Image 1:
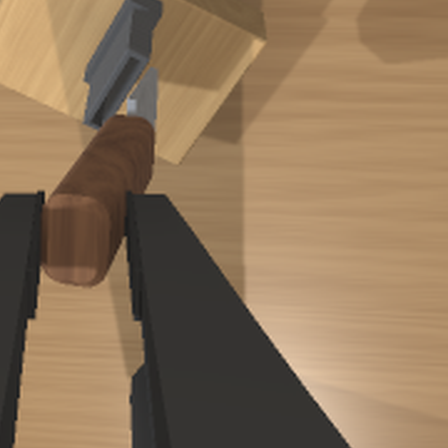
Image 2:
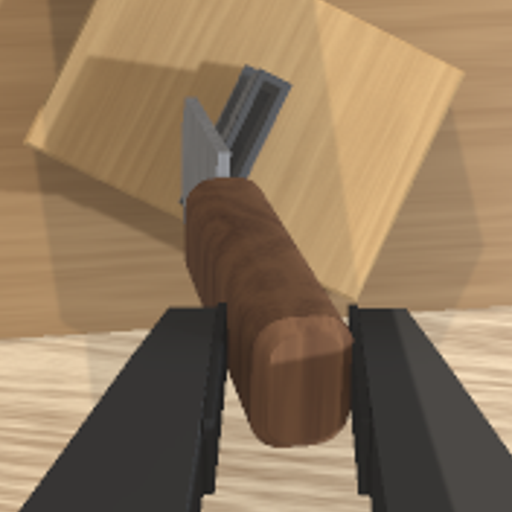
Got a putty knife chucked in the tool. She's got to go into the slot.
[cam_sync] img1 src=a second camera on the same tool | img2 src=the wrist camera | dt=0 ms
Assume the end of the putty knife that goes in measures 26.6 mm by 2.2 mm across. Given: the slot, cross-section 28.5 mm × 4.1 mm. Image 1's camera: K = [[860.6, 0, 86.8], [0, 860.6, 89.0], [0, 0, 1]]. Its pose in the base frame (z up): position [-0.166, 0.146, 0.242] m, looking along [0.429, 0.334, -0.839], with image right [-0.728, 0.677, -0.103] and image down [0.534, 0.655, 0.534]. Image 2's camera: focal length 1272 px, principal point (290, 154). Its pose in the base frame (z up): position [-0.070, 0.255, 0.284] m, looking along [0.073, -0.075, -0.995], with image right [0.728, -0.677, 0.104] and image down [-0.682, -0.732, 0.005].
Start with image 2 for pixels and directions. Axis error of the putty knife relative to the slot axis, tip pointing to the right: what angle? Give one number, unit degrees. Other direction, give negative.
-8

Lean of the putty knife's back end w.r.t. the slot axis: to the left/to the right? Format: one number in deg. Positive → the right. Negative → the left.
8

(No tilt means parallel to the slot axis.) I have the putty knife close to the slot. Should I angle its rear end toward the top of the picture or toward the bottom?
Top

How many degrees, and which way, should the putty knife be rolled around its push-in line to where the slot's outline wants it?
27° clockwise.

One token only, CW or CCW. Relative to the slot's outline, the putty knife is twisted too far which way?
CCW

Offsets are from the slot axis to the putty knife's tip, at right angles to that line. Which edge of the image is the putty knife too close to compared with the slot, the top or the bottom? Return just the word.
bottom

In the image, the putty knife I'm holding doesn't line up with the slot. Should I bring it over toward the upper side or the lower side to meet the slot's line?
upper
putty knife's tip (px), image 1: (155, 104)
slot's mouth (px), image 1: (115, 92)
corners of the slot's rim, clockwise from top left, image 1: (130, 55), (142, 61), (101, 127), (89, 122)
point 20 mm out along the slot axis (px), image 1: (110, 129)
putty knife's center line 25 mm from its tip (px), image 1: (141, 127)
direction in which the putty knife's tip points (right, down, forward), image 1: [0.23, -0.24, 0.94]
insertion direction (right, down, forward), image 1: [0.10, -0.53, 0.84]
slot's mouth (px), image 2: (243, 144)
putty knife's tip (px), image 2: (184, 149)
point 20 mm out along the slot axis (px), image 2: (250, 144)
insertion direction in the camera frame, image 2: [-0.10, -0.01, 0.99]
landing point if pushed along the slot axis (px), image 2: (183, 149)
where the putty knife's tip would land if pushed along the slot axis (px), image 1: (156, 92)
